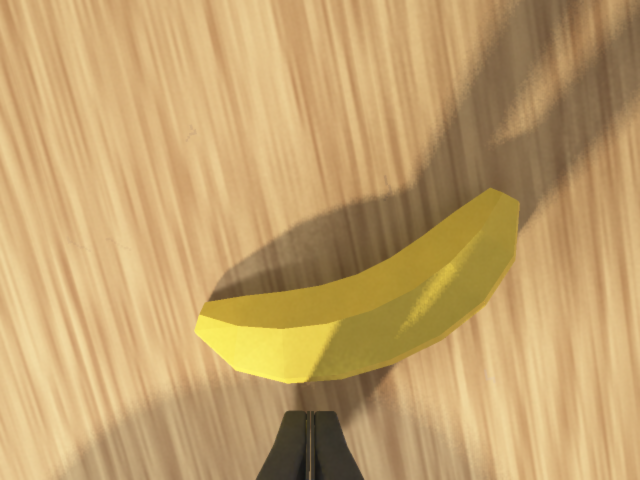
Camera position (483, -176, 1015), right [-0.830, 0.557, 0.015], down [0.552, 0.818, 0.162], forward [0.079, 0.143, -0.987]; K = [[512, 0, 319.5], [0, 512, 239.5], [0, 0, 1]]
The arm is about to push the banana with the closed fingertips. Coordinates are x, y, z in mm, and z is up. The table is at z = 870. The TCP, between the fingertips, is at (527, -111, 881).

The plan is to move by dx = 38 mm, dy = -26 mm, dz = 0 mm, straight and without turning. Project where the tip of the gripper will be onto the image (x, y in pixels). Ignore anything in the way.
(148, 438)

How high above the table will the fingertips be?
11 mm

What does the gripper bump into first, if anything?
Nothing
